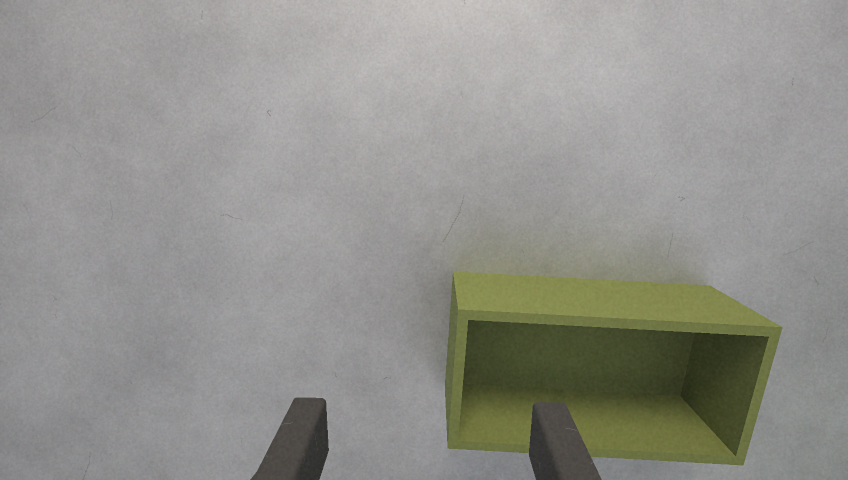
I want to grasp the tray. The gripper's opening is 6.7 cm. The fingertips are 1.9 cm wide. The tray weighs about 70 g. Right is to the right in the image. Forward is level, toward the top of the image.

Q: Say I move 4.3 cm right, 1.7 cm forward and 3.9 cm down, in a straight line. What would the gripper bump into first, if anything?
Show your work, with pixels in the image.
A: Path of the gripper's tip: (428, 427) to (536, 330)
Height above the table: 6.9 cm to 3.1 cm
After 4.9 cm, a finger hits the tray at (638, 329).
Answer: The tray

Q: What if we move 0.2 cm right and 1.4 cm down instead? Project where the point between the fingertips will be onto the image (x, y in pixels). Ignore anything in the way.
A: (435, 402)
